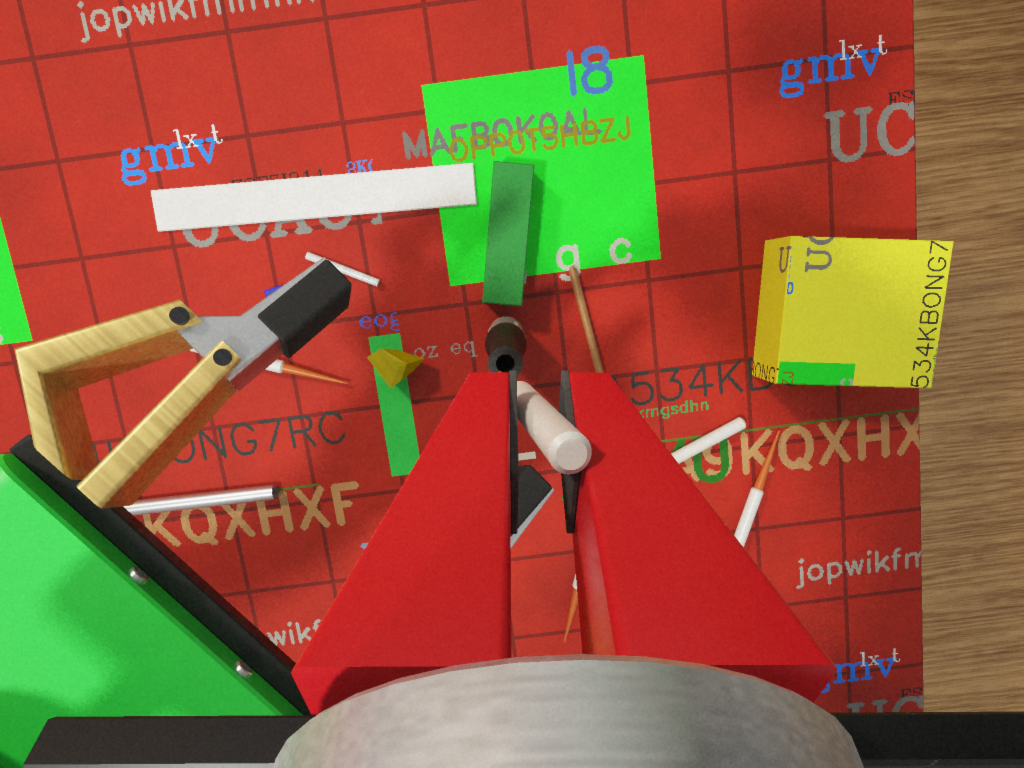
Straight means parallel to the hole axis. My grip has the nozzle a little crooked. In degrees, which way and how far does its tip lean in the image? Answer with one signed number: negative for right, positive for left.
8°

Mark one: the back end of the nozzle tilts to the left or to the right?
right

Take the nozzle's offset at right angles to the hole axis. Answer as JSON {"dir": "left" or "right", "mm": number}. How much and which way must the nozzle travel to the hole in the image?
{"dir": "right", "mm": 1.6}

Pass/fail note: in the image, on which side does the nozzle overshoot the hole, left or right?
Left

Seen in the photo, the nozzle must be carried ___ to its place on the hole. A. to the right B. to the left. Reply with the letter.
A
